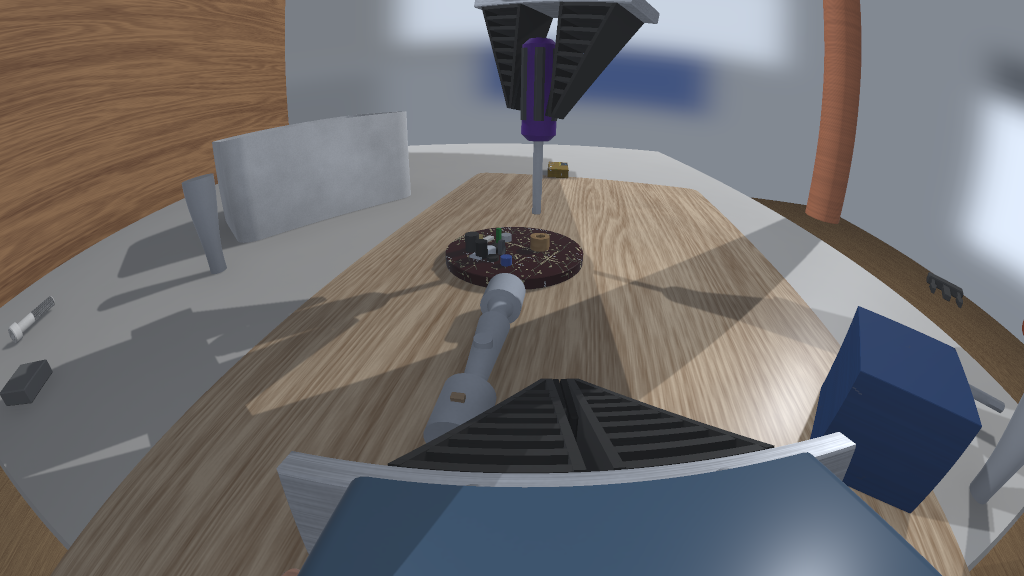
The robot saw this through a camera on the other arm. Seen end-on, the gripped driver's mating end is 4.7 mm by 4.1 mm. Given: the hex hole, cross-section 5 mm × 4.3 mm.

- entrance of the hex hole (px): (540, 236)
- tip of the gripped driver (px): (536, 213)
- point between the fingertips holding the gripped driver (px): (534, 113)
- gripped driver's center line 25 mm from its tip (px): (537, 164)
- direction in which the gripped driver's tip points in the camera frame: [-0.01, 0.89, 0.45]
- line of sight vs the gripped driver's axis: 73°
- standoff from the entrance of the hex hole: 12 mm
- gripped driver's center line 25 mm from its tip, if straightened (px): (537, 164)
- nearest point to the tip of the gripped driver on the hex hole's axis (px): (540, 214)
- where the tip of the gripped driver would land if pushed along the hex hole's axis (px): (535, 235)
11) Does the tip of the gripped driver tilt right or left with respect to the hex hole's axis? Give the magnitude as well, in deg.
0°
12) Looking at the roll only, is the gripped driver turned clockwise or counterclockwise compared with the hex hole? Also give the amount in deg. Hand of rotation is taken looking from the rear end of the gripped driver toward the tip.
Hard to tell from this view: probably between 51° clockwise and 0°. I'd look again from closer, or from another side.
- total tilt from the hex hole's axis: 0°
